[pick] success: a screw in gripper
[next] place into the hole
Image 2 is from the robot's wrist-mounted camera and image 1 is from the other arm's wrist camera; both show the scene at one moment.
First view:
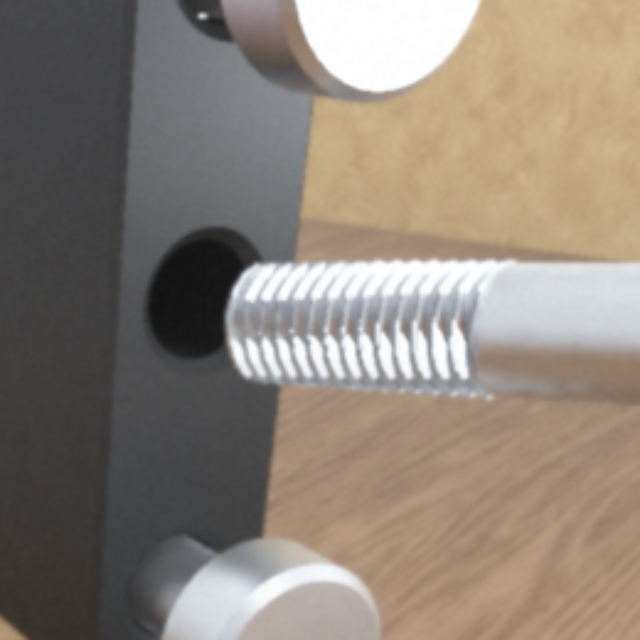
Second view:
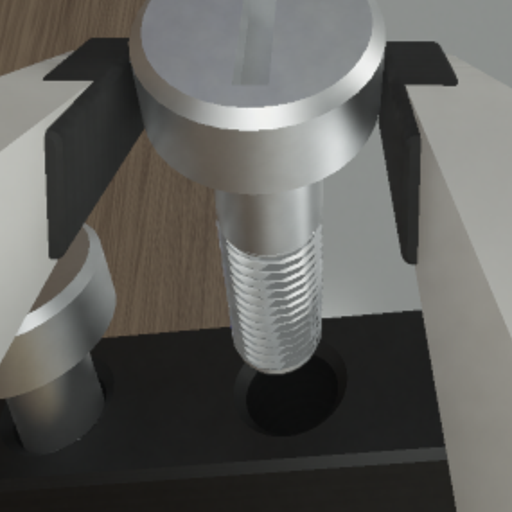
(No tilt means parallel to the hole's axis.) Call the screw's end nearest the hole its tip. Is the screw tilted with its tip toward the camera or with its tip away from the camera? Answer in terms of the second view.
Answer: It's tilted 20° with its tip away from the camera.

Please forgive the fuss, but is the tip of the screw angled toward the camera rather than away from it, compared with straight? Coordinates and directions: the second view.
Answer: No

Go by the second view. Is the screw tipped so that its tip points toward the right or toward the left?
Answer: Its tip points toward the left.

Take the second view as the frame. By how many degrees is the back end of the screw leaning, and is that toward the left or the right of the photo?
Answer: 4°, toward the right.

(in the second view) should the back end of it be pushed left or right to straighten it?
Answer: left
